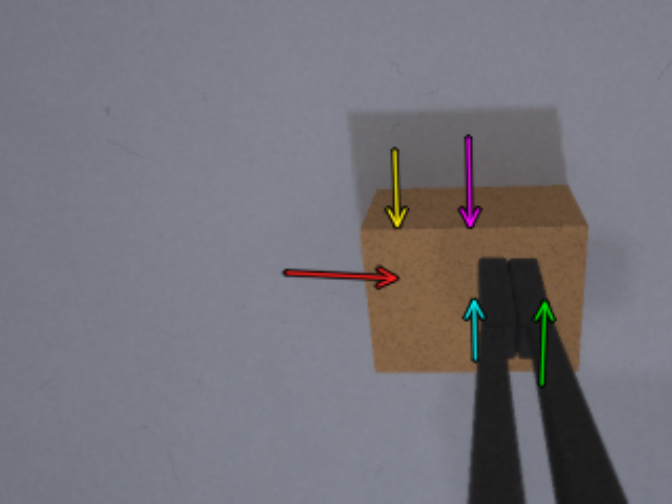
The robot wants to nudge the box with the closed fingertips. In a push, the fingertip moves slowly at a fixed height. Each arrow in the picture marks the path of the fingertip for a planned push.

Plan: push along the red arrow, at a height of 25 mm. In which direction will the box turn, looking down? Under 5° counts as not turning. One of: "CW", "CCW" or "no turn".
no turn
